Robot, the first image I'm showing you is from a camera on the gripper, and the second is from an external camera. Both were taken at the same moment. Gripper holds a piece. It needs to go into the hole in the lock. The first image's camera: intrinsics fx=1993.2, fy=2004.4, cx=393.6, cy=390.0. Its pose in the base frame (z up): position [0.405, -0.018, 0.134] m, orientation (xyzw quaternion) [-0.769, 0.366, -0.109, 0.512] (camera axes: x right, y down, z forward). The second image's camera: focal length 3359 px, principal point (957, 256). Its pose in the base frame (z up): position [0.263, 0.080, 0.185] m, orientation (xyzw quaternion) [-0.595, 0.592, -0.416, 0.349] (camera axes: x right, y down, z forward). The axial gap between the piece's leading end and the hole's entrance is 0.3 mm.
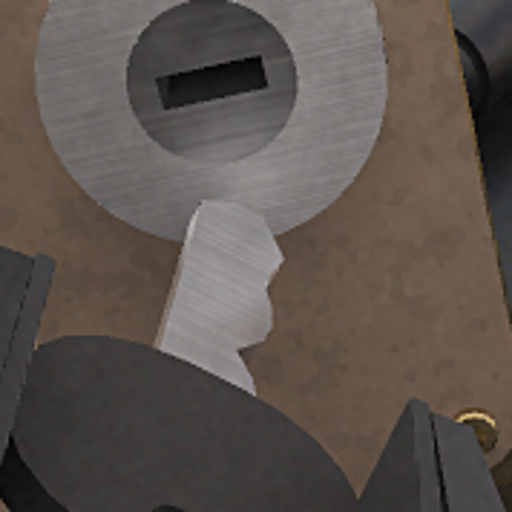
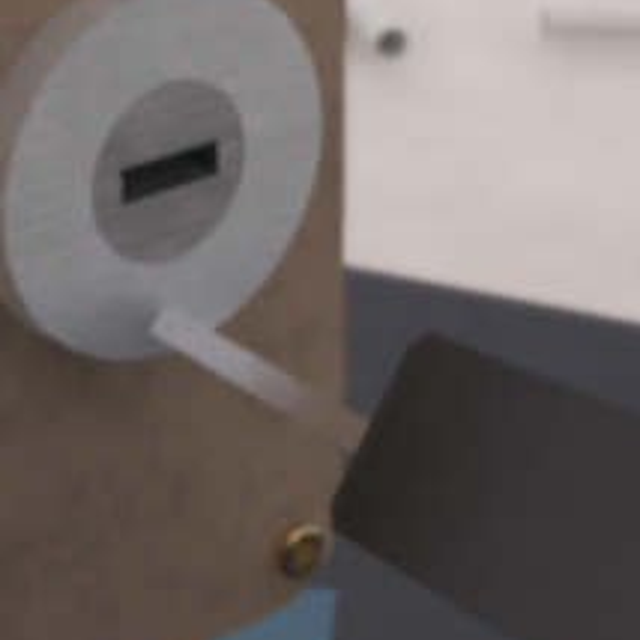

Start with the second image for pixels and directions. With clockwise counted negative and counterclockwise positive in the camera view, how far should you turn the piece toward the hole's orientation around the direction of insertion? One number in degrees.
+41°
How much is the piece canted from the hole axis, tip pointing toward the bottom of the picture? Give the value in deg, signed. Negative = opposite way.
-3
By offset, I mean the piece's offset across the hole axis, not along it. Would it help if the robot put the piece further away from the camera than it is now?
No
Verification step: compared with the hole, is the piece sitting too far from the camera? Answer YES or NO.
YES
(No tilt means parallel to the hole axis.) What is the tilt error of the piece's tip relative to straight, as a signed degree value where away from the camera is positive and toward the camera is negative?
+3°
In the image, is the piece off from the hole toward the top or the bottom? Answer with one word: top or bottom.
bottom
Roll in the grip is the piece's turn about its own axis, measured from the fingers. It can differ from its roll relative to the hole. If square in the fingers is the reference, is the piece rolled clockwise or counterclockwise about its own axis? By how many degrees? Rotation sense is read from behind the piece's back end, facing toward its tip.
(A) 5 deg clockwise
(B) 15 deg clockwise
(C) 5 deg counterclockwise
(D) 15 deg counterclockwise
A
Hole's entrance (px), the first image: (211, 82)
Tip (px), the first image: (243, 220)
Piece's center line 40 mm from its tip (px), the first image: (191, 443)
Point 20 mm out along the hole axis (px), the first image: (201, 165)
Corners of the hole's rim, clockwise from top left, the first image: (154, 78), (260, 54), (268, 87), (163, 110)
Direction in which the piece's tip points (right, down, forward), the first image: [0.03, -0.47, 0.88]
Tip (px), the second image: (170, 326)
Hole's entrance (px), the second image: (169, 172)
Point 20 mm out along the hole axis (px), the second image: (351, 255)
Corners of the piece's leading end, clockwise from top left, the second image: (168, 306), (189, 320), (173, 346), (151, 333)
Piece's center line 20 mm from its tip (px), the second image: (333, 421)
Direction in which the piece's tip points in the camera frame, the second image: [-0.73, -0.34, 0.59]
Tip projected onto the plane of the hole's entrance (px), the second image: (168, 325)
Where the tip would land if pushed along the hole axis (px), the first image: (243, 219)
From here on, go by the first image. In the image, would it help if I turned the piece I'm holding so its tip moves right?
No
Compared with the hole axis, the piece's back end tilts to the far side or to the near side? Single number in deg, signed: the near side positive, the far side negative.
-1
